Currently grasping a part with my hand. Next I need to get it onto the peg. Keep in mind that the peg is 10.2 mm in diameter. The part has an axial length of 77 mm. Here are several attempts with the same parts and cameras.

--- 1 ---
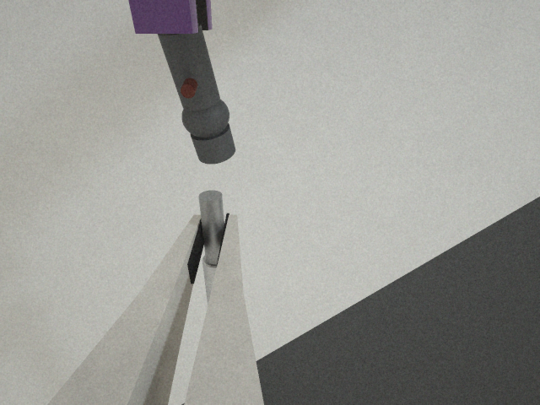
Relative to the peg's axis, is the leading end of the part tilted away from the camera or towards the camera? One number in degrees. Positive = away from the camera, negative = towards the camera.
10
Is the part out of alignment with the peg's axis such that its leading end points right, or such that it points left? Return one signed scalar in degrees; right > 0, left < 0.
11
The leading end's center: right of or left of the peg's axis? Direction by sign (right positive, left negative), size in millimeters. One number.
4

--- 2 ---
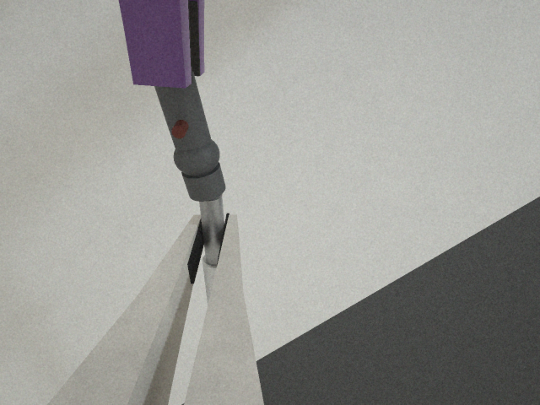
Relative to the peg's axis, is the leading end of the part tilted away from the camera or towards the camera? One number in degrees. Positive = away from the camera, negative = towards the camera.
4
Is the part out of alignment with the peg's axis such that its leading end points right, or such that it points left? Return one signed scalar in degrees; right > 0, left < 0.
9
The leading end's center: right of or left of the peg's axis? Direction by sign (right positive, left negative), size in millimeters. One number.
-1

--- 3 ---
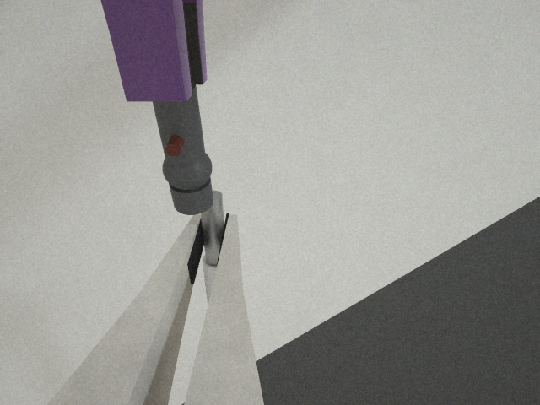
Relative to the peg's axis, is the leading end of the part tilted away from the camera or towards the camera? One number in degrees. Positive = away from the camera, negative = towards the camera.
11
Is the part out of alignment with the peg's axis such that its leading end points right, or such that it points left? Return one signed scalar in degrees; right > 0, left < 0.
2
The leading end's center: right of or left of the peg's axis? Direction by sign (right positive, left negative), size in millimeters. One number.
-7

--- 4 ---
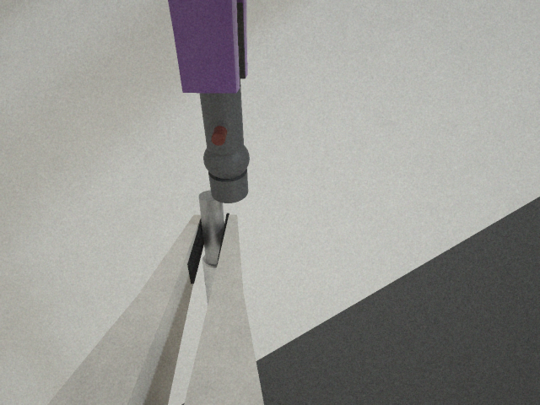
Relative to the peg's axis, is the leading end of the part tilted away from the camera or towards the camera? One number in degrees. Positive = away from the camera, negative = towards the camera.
11
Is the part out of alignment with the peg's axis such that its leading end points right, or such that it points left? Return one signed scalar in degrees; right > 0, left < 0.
2
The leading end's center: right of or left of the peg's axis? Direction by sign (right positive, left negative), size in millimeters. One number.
8

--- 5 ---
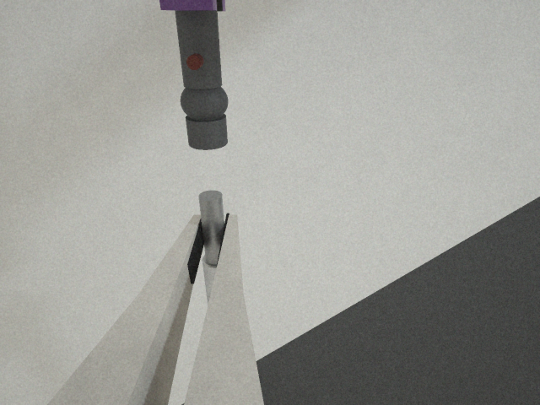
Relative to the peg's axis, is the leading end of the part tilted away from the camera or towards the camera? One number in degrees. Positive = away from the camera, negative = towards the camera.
0
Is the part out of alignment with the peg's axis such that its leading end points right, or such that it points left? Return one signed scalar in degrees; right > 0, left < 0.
0
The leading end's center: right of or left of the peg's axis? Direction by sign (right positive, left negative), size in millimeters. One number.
1

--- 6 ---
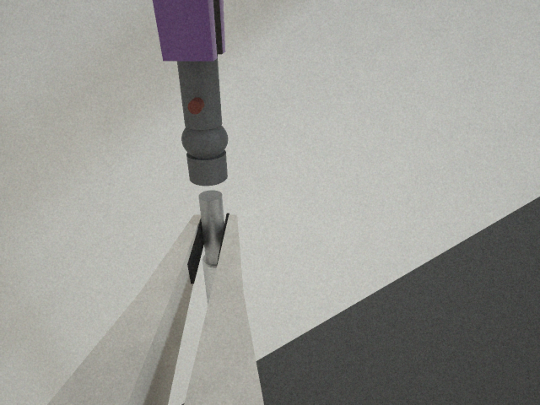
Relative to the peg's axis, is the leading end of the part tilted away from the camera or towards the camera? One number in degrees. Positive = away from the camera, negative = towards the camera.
0
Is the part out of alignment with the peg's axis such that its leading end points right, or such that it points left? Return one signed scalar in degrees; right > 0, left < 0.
0
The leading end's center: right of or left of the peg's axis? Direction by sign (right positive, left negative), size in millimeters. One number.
0

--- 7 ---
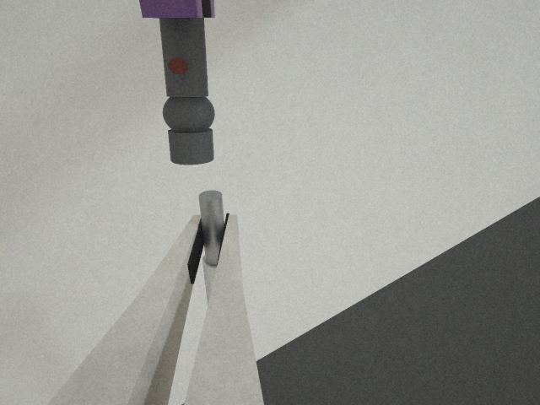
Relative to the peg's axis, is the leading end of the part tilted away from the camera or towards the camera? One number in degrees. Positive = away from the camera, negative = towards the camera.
-9
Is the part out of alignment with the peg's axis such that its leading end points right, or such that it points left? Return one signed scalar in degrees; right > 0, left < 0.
-2
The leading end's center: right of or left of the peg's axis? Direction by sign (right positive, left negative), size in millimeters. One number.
-5

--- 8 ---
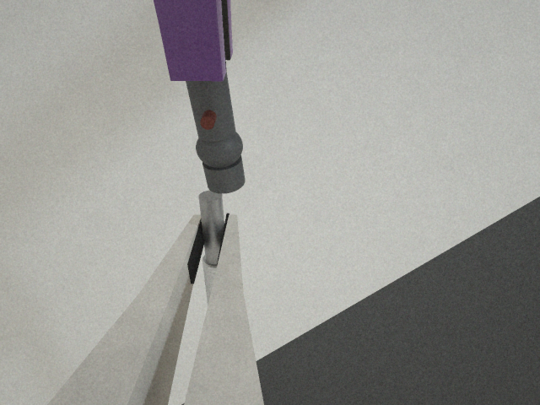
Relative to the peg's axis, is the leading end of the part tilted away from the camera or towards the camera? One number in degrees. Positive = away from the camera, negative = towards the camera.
7
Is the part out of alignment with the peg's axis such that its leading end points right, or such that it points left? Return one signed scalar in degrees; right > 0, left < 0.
6
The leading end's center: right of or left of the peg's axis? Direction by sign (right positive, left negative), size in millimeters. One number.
7
